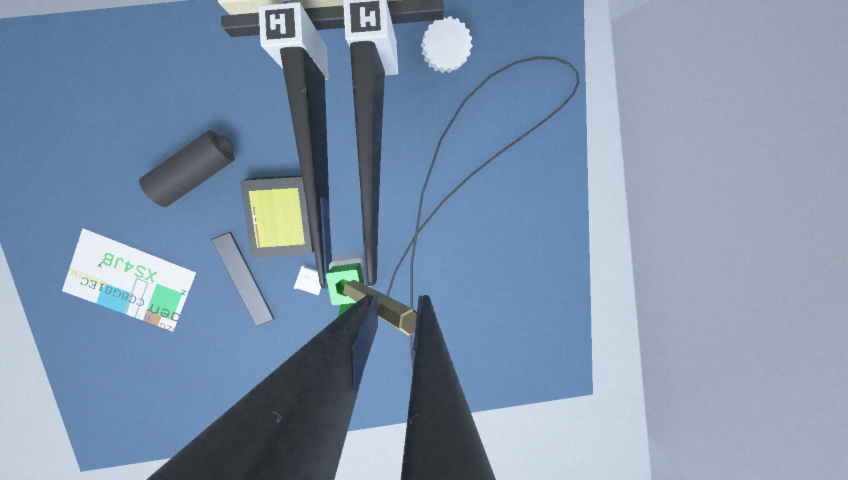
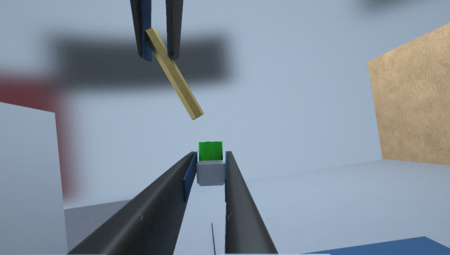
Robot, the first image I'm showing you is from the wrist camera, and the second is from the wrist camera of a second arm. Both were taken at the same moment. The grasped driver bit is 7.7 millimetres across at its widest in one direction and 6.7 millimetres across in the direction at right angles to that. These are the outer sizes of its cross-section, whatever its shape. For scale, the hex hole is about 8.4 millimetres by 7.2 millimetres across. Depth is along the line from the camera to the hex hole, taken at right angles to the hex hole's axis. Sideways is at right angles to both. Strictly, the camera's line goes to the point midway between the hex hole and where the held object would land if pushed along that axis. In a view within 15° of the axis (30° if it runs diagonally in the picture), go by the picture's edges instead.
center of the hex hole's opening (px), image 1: x=344, y=287
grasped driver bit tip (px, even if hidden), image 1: x=352, y=288
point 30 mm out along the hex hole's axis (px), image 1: x=328, y=316
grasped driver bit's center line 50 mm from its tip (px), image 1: x=404, y=318
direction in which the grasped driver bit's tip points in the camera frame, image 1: [-0.45, -0.08, 0.89]
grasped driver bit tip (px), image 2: x=198, y=117
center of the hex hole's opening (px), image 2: x=210, y=141
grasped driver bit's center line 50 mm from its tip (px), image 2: x=153, y=38
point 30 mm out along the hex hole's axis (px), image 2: x=209, y=90
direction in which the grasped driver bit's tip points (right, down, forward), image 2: [0.50, 0.87, 0.06]
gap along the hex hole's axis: 14.0 mm
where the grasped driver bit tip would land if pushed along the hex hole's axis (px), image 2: x=199, y=142
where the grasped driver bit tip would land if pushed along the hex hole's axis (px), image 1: x=357, y=277

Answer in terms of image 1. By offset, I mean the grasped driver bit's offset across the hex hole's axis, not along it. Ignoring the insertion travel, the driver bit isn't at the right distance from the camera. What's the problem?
It's too close to the camera.

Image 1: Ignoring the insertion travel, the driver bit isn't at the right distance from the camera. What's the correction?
Move it farther from the camera.

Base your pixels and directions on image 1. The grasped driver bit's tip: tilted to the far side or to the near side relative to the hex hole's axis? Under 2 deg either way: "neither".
far side

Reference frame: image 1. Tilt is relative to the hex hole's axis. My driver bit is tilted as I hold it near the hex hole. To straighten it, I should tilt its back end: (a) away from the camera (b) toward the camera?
a

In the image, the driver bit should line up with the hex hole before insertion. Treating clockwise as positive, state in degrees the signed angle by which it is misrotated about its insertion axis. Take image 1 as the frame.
+20°

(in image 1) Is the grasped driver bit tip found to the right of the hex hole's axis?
yes

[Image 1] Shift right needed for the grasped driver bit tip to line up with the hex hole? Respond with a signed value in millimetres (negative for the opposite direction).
-2.9
